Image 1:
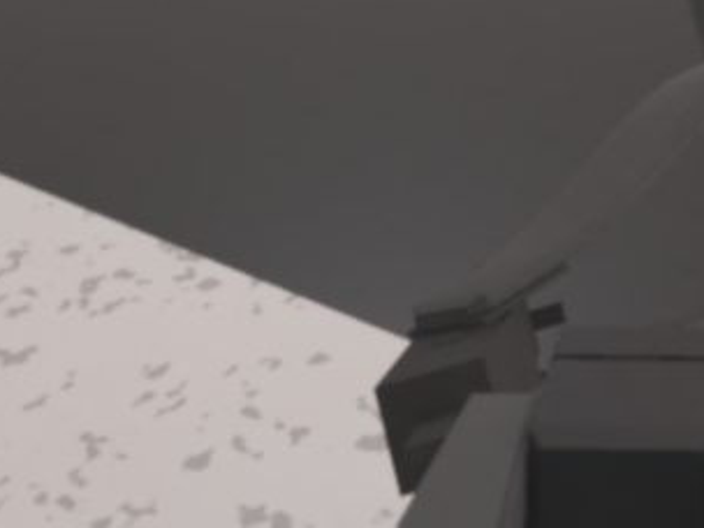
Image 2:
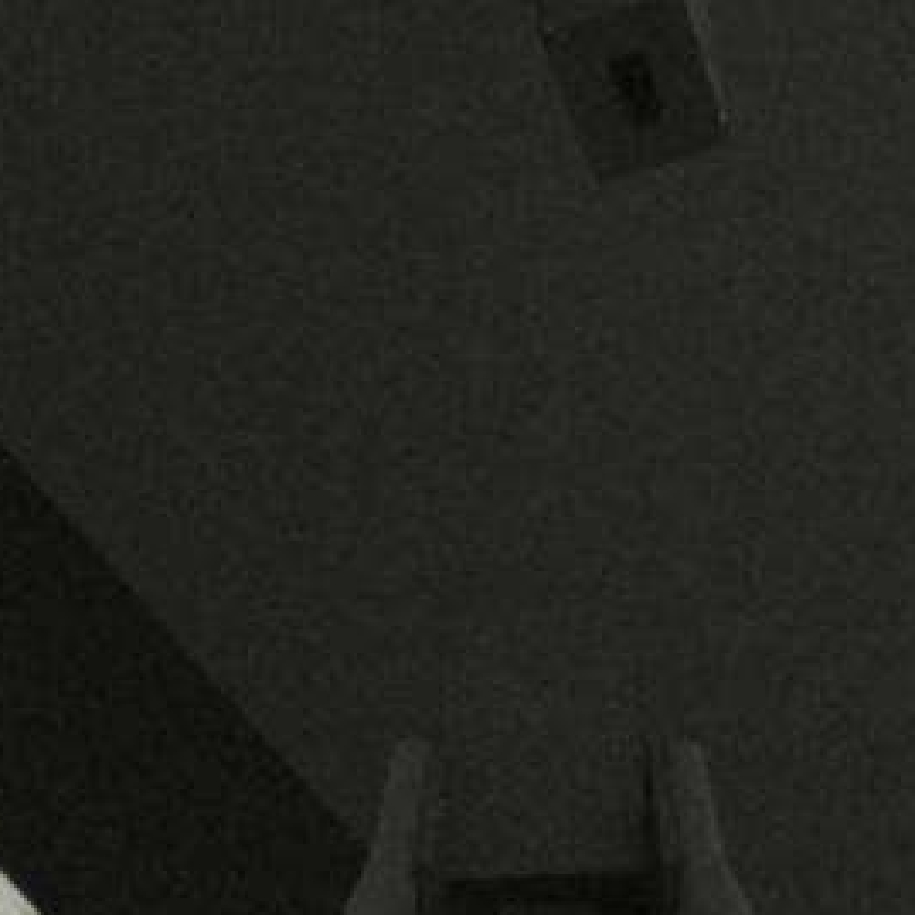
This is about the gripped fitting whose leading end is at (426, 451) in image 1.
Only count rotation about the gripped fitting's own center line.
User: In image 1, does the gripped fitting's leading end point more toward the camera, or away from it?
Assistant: Toward
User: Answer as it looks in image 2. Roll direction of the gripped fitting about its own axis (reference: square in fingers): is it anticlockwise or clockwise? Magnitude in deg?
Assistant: 2° anticlockwise
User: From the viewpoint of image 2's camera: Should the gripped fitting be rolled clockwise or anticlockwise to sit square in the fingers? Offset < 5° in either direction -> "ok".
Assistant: ok
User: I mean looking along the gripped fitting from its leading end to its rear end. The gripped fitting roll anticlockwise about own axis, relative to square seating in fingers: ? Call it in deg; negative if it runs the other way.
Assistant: -2
